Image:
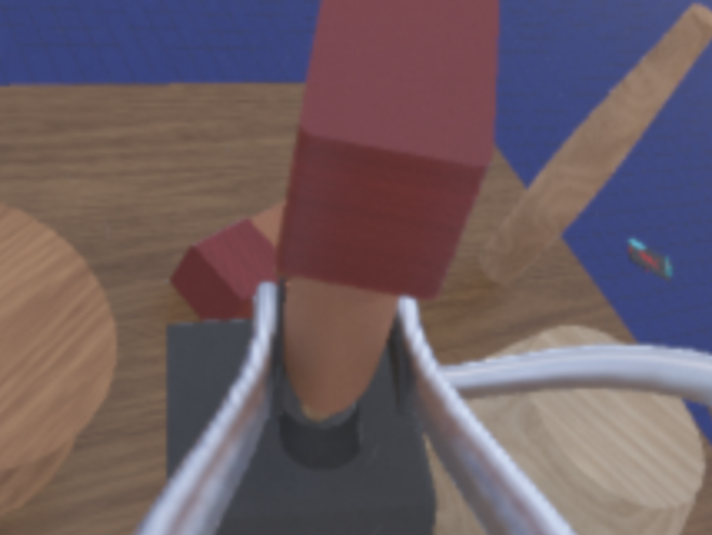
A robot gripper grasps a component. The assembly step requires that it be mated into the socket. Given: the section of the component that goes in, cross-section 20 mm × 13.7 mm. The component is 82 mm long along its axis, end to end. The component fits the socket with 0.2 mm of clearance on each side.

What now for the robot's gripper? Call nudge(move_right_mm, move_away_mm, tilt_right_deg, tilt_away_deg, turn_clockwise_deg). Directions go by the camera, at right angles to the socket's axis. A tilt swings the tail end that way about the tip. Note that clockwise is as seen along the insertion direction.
nudge(0.2, -3.6, -6, 12, -13)

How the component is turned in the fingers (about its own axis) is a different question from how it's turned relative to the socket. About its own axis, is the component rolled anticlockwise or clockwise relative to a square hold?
Clockwise
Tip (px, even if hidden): (319, 374)
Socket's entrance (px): (319, 418)
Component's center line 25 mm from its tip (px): (339, 299)
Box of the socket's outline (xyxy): [277, 369, 363, 470]
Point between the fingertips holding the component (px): (333, 299)
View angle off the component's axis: 27°
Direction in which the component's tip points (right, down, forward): [-0.10, 0.68, 0.73]
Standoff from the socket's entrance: 7.1 mm
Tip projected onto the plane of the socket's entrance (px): (319, 400)
